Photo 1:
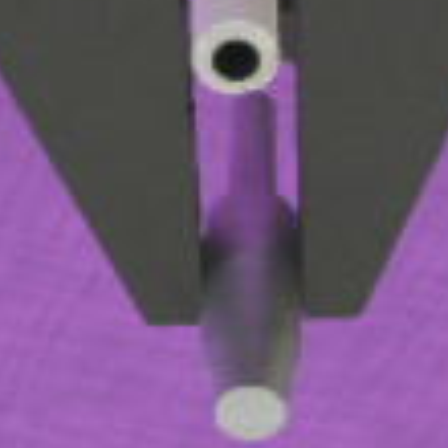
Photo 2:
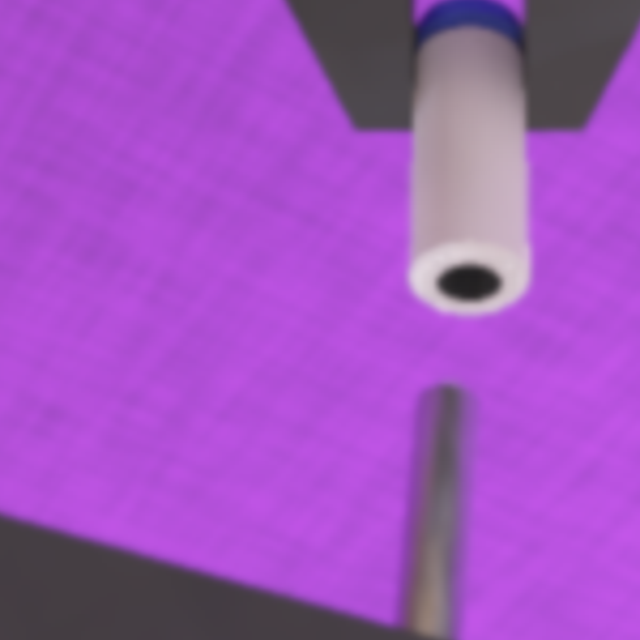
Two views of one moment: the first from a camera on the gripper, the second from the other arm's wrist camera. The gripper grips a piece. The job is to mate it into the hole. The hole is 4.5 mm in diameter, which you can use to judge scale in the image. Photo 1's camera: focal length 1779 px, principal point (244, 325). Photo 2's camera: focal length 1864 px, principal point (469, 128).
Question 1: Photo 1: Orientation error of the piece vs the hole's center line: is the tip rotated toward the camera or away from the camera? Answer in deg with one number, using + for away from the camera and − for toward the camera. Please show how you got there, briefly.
If it were straight, the piece would be seen about 34° from end-on
It's seen about 30° from end-on
Its tail end leans 34 - 30 = 4° toward the camera, so its tip points away from the camera
Answer: 4
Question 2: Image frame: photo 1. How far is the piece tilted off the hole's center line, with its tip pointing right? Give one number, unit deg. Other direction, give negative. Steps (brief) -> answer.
Tip at (253, 106)
30 mm back along its center line: (251, 321)
If it were straight, that would be at (261, 344)
The difference has a component of 9.3 px left
At about 14.03 px/mm, that's 9.3 / 14.03 = 0.7 mm
Its tail end leans asin(0.7 / 30) = 1° that way, so its tip points right
Answer: 1
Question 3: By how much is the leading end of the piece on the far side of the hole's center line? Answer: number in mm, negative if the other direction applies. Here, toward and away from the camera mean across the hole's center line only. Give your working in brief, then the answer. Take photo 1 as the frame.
Photo 1: tip at (253, 106), hole at (236, 60)
Photo 2: tip at (449, 393), hole at (469, 282)
Let g be the gap along the axis, d the offset away from photo 1's camera, and s the offset to the right in photo 1
s ≈ 1.4 mm
In photo 1 it looks 3.9 mm out along the axis: 0.54 g + 0.84 d - 0.01 s = 3.9
In photo 2 it looks 6.7 mm out along the axis: 0.81 g + 0.06 d - 0.58 s = 6.7
Solving: g = 9.4 mm, d = -1.4 mm
Answer: -1.4
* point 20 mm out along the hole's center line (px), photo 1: (238, 196)
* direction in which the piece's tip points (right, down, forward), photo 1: [0.01, -0.61, 0.80]
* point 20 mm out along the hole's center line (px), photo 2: (469, 565)
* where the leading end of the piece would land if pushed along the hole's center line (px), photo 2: (450, 268)
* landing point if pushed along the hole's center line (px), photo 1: (251, 46)
